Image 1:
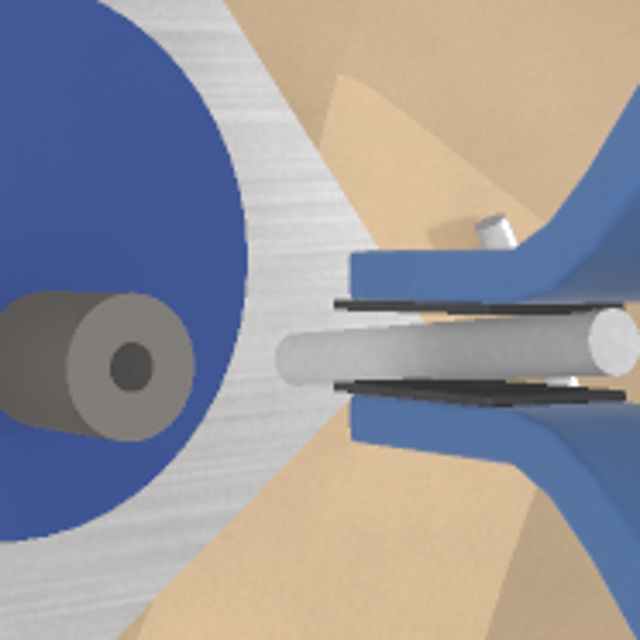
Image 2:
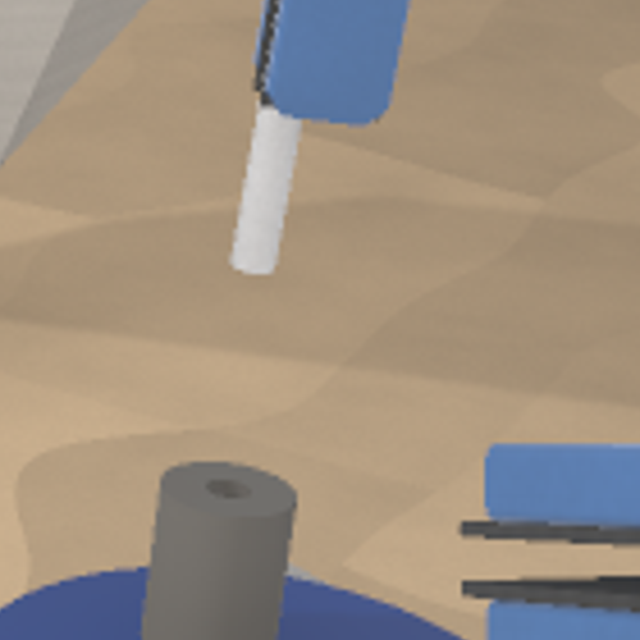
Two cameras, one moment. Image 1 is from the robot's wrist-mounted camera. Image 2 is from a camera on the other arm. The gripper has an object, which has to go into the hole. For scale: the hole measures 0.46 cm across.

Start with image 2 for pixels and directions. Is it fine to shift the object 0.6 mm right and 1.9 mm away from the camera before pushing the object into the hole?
No. Tilt the object's back end 2° left and 4° away from the camera, pivoting on its tip. Then make that move, and push it straight in.
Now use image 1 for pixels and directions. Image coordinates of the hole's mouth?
(131, 367)
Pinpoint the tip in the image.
(296, 359)
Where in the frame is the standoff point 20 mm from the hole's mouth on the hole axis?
(259, 379)
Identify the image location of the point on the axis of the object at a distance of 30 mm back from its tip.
(563, 344)
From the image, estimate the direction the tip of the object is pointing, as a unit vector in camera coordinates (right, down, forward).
[-0.44, 0.10, 0.89]
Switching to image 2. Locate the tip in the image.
(252, 265)
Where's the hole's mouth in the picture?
(228, 488)
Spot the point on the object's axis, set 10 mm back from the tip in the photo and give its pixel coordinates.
(270, 167)
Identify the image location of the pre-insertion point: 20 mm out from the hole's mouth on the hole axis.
(255, 297)
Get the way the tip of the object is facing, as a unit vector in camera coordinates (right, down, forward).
[-0.13, 0.90, 0.42]
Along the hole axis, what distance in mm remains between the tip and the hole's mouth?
23.8 mm
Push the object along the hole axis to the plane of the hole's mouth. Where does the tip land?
(221, 495)
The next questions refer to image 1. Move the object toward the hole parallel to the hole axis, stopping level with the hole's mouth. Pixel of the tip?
(140, 347)
